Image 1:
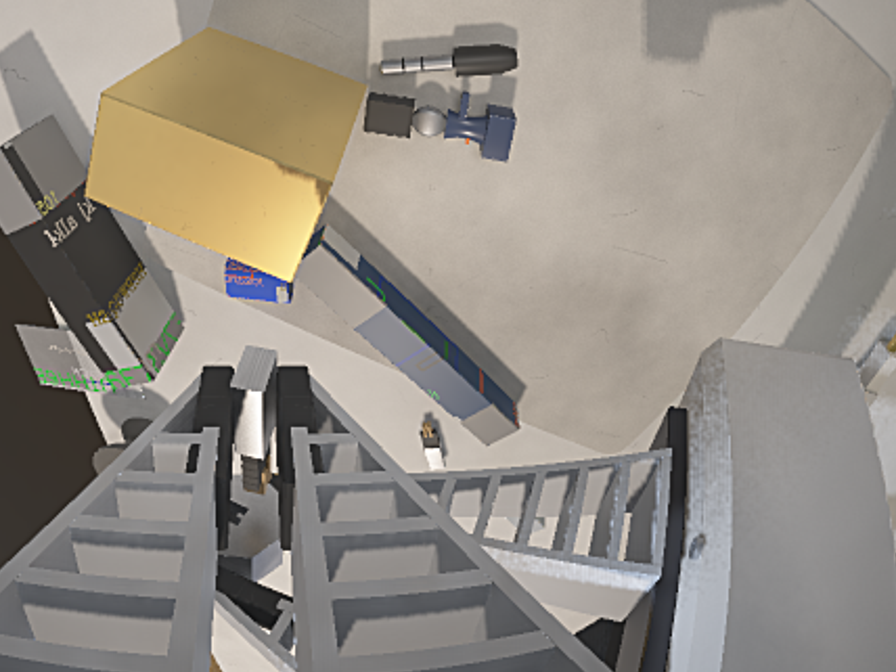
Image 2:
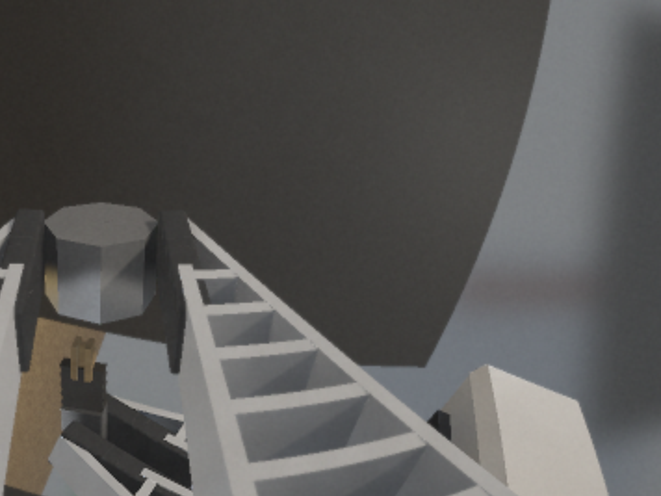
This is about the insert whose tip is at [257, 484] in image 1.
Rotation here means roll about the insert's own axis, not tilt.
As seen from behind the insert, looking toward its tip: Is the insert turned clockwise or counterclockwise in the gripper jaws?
clockwise
